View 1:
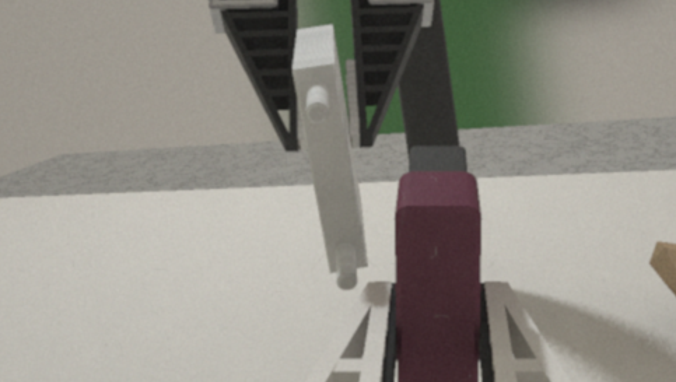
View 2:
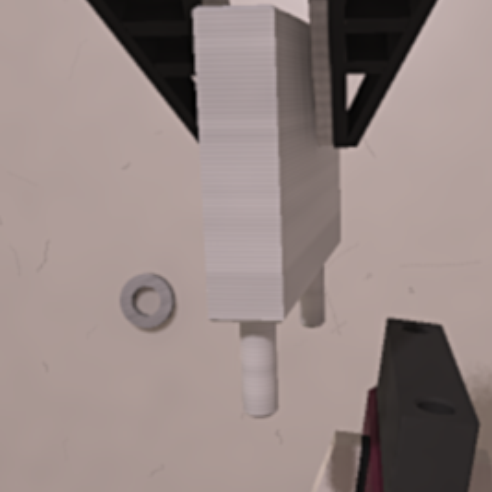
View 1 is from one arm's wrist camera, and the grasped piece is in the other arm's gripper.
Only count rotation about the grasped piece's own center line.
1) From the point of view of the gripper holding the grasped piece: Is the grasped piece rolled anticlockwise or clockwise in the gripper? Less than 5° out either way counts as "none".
Clockwise
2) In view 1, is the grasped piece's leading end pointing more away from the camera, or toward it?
Toward
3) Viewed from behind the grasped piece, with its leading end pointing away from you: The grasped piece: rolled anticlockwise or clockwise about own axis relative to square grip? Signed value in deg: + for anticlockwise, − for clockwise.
-6
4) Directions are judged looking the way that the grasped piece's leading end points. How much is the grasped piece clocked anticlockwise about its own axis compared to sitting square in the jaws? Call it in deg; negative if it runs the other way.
-6
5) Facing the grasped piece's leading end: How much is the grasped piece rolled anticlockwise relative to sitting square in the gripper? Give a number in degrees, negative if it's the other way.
6
